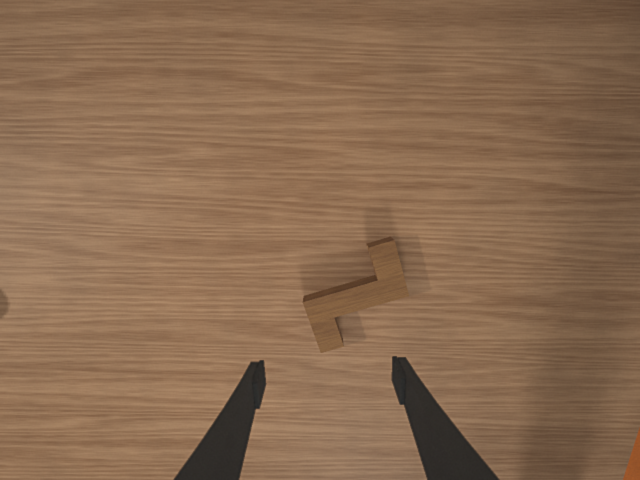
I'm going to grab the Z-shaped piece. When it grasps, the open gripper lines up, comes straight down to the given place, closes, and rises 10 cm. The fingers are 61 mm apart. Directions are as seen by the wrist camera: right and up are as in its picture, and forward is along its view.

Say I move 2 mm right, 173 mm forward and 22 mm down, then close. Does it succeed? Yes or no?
Yes

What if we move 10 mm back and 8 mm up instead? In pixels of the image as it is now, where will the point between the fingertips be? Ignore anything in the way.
[329, 363]

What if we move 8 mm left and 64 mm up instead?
[312, 236]

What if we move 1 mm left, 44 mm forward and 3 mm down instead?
[325, 343]

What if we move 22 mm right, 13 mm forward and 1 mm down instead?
[369, 360]

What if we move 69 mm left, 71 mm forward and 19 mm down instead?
[231, 351]

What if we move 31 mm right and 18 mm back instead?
[402, 389]

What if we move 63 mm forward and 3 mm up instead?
[325, 325]

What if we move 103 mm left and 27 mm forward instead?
[147, 349]
